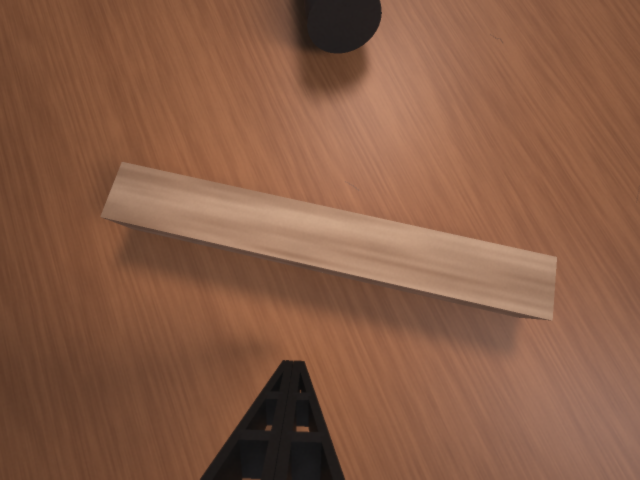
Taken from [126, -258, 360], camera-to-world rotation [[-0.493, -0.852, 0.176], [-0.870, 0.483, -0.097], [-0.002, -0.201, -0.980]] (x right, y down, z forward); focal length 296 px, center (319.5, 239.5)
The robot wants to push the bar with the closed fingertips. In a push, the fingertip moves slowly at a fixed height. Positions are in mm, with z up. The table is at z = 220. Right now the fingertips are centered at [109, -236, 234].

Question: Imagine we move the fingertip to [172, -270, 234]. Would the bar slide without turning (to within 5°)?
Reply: No.

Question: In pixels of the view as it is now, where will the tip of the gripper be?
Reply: [293, 195]

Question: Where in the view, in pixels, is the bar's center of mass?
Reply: [324, 241]

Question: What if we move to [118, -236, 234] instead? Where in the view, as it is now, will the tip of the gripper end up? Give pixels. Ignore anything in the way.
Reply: [282, 346]

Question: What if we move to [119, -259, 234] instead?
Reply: [331, 313]
